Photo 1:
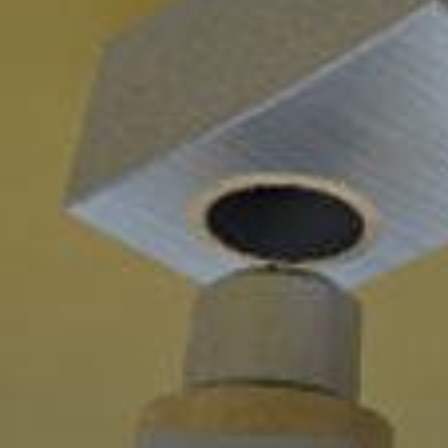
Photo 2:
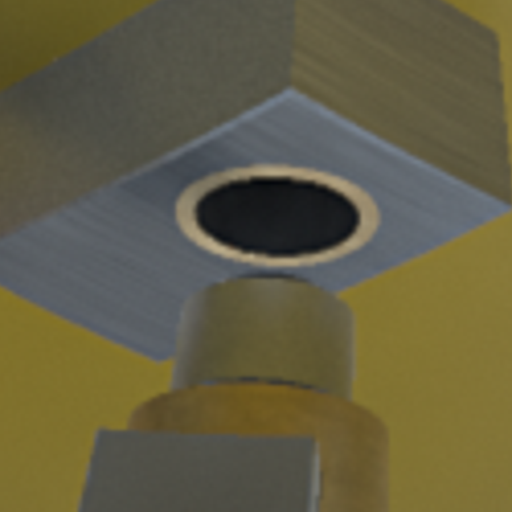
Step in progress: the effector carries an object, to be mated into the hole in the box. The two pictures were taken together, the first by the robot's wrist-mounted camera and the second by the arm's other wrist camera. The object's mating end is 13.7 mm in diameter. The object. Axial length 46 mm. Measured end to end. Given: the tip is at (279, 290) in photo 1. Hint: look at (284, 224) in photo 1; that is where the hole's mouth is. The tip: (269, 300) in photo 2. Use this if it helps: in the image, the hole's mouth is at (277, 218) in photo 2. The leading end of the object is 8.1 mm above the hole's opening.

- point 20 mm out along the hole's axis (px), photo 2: (262, 411)
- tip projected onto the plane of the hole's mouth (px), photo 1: (286, 216)
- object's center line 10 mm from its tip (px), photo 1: (270, 389)

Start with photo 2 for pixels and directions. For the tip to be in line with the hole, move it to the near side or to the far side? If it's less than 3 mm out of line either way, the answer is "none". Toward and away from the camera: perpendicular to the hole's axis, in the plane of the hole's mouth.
none

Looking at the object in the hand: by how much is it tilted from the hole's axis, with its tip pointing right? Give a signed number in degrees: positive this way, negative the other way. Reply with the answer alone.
0
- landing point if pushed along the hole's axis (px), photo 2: (274, 226)
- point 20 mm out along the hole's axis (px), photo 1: (265, 413)
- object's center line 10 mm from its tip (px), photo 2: (261, 396)

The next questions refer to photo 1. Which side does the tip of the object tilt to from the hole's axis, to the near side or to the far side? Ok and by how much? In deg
3 degrees to the near side

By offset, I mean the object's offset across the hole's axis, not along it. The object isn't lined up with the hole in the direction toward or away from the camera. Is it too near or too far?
Too near
